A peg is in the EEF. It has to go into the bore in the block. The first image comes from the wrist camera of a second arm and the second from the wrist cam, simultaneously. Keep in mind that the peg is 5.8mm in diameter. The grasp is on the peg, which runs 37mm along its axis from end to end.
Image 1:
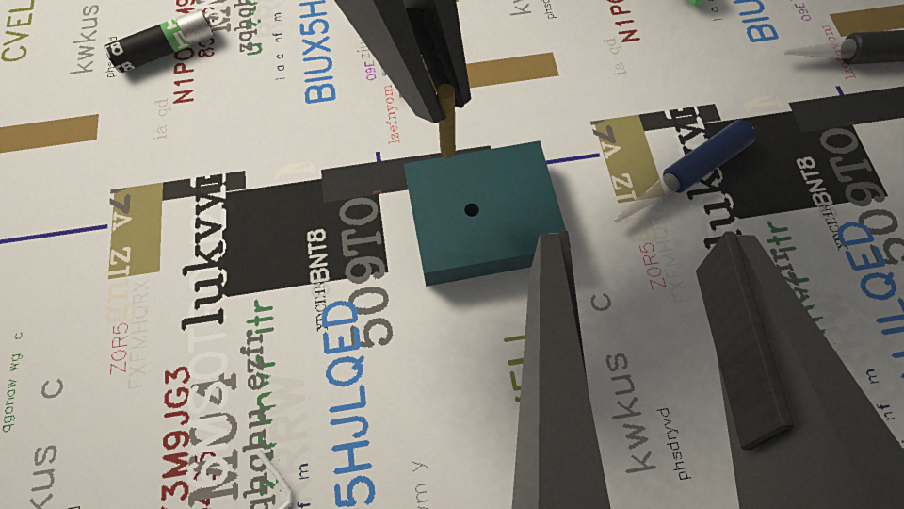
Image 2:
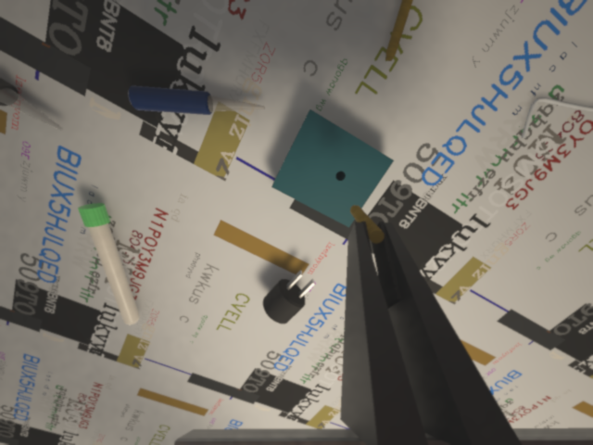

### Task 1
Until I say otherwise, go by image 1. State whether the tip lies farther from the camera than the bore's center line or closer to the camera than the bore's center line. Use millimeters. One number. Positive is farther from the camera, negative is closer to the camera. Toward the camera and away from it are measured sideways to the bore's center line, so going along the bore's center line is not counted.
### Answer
7.9
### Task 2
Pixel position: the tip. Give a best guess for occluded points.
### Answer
(448, 154)
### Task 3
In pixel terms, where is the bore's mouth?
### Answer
(471, 209)
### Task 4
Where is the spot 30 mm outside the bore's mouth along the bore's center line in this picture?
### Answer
(473, 174)
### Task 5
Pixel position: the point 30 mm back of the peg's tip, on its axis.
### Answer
(446, 105)
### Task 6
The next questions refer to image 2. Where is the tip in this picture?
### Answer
(354, 208)
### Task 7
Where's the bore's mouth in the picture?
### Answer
(340, 176)
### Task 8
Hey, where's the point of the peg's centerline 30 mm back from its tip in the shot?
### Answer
(371, 229)
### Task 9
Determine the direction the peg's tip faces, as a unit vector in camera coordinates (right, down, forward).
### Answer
[-0.01, -0.39, 0.92]
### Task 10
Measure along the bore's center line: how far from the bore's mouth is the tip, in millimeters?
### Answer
31.1 mm
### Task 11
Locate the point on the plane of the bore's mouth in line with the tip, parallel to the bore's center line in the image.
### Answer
(342, 194)
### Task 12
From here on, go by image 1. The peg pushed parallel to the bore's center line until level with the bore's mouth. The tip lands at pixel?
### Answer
(449, 193)
